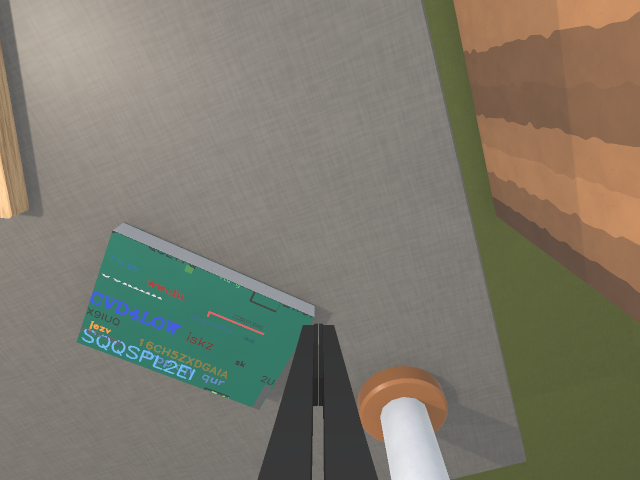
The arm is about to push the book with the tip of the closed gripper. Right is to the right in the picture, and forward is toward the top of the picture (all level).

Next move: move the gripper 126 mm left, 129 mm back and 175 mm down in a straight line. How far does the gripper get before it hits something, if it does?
All the way
